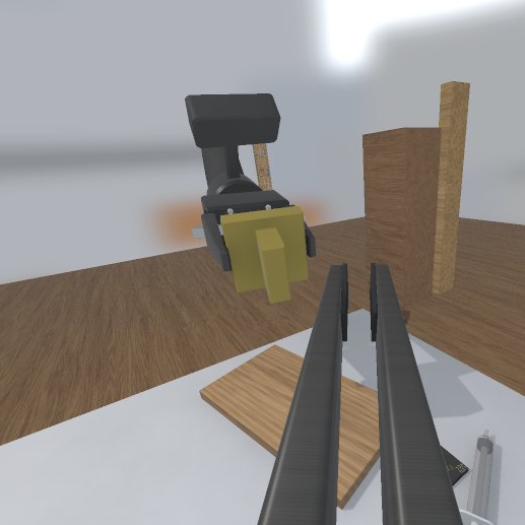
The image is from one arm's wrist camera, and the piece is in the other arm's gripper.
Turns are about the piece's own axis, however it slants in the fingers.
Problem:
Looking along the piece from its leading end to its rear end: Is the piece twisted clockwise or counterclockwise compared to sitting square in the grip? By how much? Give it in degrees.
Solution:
counterclockwise, 3°
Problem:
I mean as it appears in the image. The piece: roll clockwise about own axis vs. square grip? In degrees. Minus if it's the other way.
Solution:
-3
